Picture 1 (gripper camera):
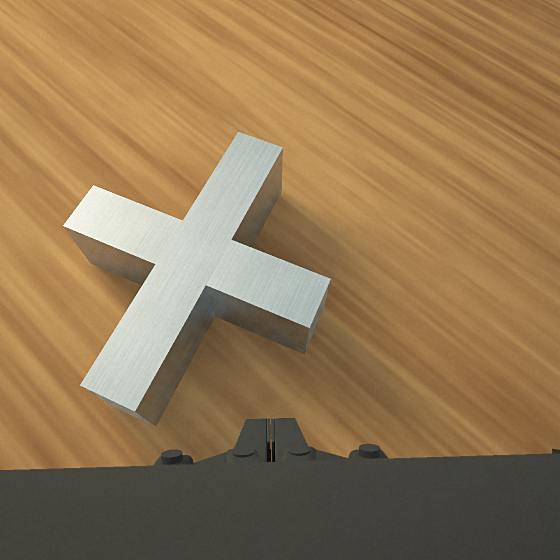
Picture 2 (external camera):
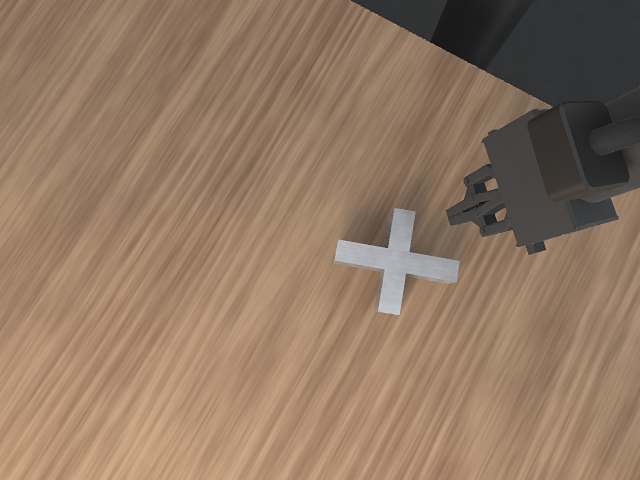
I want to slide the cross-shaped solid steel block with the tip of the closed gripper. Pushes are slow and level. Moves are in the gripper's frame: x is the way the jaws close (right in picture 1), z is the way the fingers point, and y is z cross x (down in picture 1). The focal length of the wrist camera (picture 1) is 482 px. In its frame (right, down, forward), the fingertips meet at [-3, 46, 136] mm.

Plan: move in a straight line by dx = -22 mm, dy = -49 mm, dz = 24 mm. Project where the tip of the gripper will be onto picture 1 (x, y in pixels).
[201, 270]

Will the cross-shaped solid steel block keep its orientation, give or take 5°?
Yes

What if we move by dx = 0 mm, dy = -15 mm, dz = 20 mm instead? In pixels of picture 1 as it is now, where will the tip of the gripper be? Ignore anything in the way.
[269, 374]
